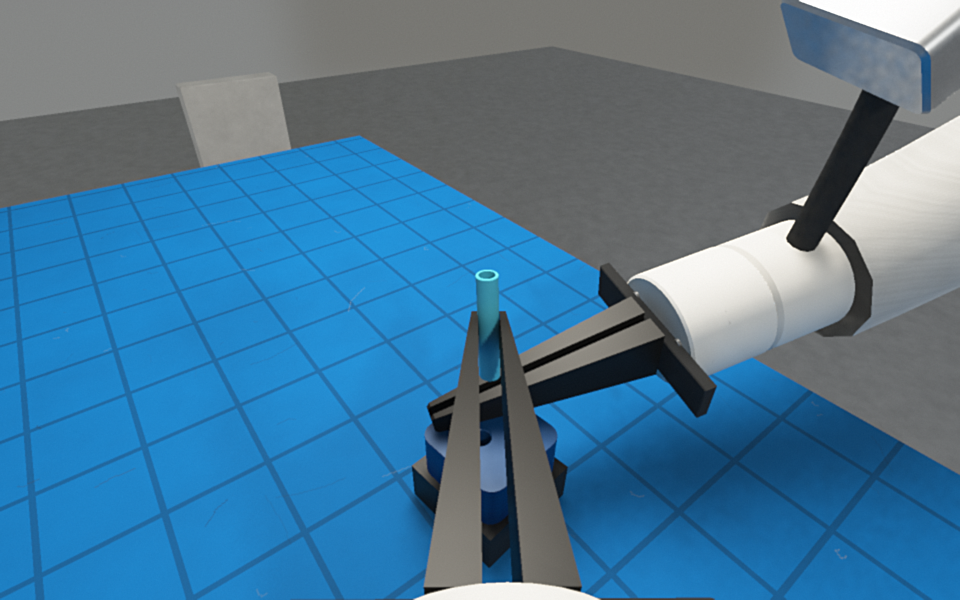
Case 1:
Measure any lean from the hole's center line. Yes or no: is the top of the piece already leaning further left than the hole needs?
yes
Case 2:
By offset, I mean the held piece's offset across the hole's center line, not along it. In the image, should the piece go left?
Yes
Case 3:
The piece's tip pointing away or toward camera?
toward
